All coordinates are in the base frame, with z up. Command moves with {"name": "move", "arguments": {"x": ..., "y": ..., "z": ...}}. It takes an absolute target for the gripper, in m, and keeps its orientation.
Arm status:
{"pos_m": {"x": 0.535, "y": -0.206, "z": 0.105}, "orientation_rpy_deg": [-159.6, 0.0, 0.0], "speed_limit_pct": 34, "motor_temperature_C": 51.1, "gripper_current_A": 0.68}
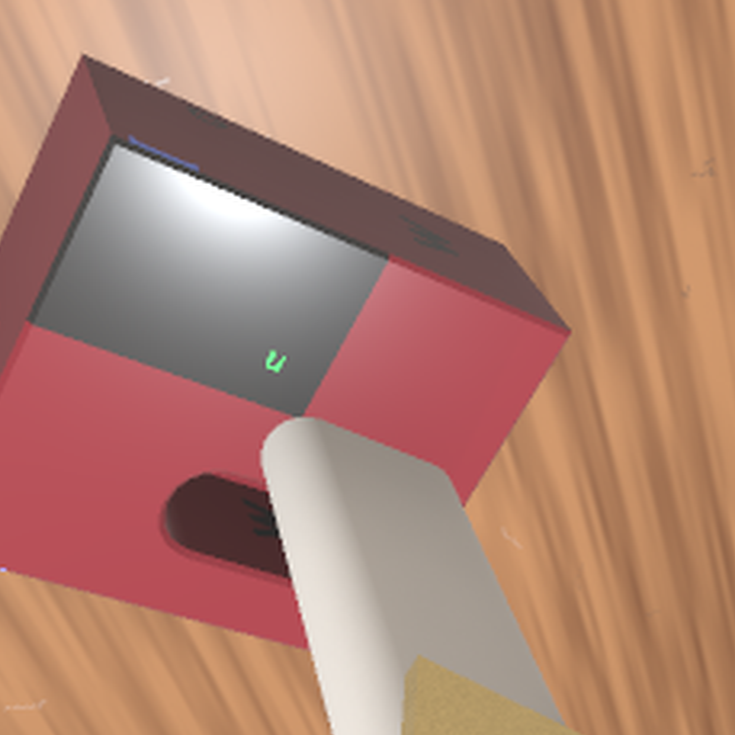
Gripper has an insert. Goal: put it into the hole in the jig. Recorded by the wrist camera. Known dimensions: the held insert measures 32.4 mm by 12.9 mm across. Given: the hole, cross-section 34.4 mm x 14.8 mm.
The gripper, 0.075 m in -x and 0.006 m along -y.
{"name": "move", "arguments": {"x": 0.460, "y": -0.212, "z": 0.105}}
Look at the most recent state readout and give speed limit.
34%
